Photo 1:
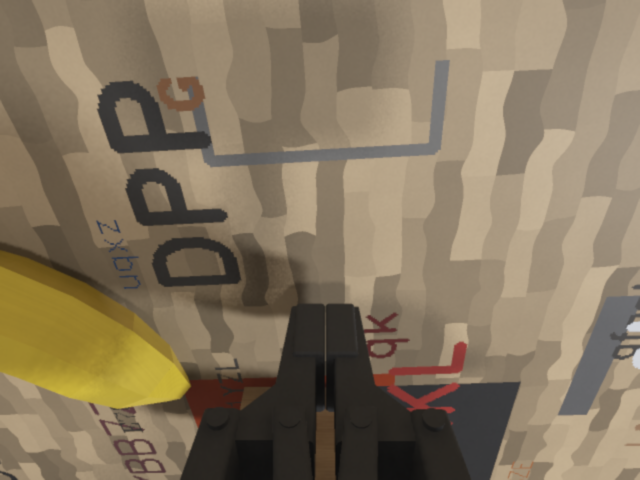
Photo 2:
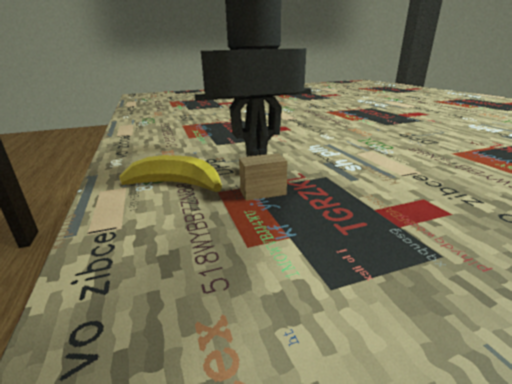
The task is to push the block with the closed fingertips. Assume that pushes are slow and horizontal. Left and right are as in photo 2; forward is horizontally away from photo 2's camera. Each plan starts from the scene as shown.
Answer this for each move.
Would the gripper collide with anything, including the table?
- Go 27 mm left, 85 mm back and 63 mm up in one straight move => No
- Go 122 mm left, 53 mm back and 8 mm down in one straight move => Yes
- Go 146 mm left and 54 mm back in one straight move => Yes
